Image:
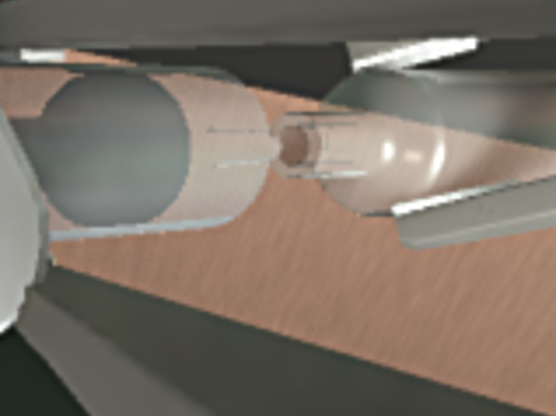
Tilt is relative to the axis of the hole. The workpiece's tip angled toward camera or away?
away
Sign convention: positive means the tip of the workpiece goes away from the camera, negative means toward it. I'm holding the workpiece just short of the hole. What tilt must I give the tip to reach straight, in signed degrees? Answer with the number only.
-5.5
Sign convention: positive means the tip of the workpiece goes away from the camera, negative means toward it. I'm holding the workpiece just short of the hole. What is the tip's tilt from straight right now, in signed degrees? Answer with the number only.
5.5
